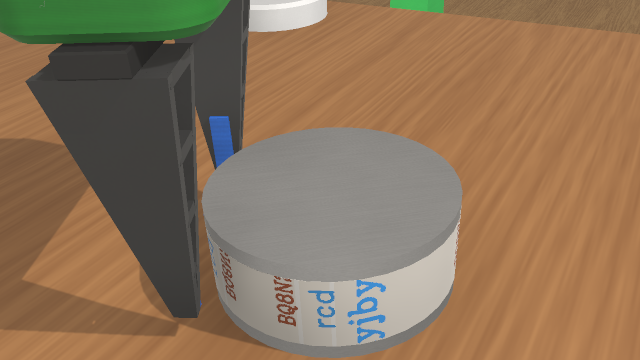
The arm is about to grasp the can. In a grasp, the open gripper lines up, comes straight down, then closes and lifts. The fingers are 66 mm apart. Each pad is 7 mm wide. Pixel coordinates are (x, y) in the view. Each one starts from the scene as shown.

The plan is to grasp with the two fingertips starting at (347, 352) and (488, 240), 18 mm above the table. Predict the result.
It slips out as the fingers close.

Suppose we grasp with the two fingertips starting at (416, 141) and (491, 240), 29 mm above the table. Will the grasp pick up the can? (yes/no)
no
